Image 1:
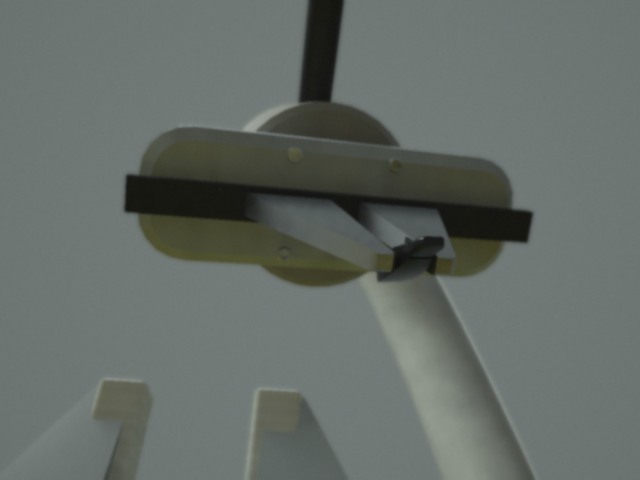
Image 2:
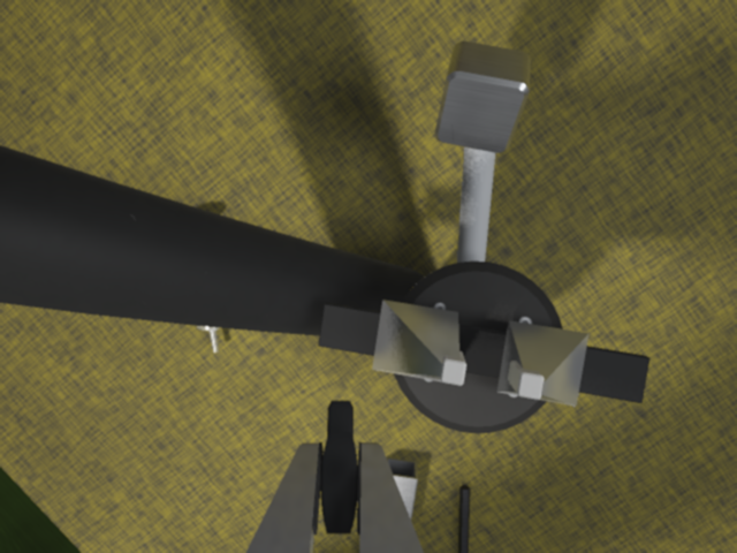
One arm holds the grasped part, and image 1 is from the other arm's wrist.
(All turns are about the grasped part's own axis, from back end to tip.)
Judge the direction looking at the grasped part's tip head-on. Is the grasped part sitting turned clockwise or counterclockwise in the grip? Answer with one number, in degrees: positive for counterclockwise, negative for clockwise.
4
